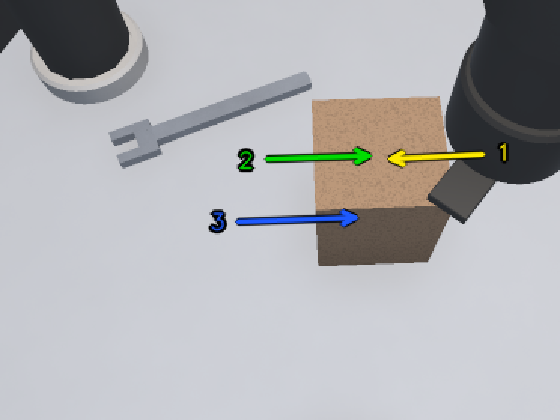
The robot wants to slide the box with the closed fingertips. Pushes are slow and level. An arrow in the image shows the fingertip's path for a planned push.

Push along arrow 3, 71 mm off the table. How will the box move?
It slides, and turns counterclockwise by about 25° (seen from above).
